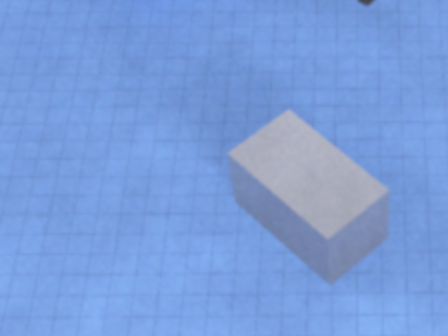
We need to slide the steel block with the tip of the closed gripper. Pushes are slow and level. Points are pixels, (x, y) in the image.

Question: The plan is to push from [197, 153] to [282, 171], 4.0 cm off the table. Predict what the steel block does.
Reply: It slides along with almost no turn.
